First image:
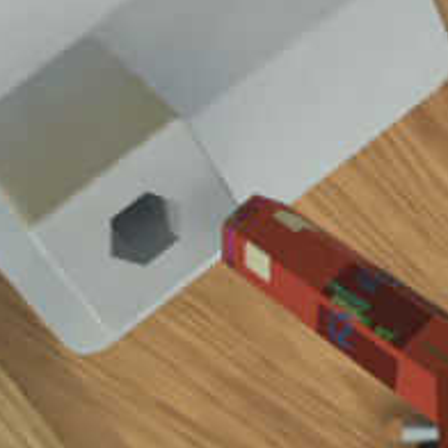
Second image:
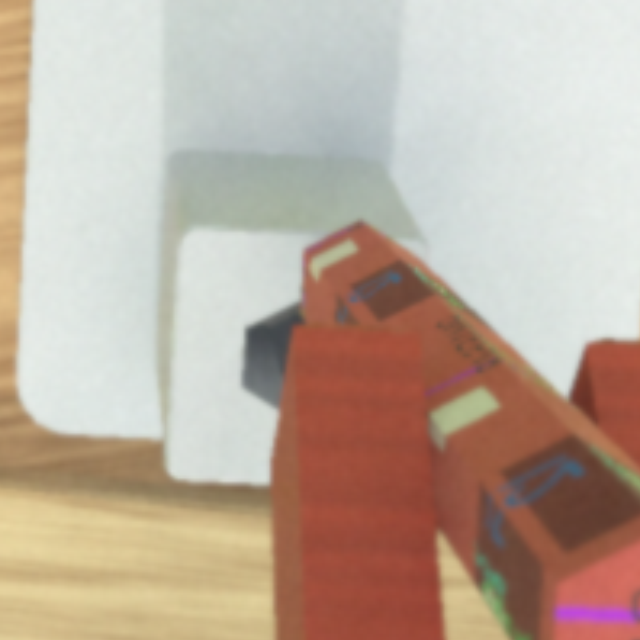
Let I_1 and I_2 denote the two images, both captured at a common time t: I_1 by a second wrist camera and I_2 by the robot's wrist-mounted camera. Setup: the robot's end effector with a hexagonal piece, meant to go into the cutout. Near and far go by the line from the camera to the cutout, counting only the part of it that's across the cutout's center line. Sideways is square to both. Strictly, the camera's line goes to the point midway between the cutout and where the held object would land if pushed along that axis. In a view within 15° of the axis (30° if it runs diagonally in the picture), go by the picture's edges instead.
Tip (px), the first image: (252, 231)
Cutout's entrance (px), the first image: (145, 229)
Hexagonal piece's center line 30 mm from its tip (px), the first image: (411, 344)
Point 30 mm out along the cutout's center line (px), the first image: (260, 357)
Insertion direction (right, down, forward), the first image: [-0.50, -0.44, 0.75]
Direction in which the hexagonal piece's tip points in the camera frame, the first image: [-0.59, -0.38, 0.71]
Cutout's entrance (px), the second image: (297, 360)
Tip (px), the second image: (357, 283)
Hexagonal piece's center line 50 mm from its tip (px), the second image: (482, 434)
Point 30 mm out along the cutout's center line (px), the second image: (335, 492)
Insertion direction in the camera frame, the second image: [0.02, -0.16, 0.99]
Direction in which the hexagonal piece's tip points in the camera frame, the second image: [0.00, -0.05, 1.00]
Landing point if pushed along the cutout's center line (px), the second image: (344, 252)
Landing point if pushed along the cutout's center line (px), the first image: (219, 198)

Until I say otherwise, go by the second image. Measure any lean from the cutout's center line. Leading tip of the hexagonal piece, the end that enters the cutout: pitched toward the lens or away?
Away

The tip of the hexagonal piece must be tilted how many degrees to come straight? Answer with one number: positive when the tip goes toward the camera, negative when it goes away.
+6°

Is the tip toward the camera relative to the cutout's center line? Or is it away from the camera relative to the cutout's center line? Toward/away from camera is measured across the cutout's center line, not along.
Toward

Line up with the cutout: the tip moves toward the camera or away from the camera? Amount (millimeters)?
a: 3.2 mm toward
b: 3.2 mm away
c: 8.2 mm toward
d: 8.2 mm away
d

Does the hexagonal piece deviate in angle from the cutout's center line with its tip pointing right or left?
Left

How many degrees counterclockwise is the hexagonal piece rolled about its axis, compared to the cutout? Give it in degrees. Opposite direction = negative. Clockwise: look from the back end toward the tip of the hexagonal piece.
0

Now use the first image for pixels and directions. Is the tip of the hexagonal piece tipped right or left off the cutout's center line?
Left

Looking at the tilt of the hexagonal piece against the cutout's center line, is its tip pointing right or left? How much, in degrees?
Left, 7°
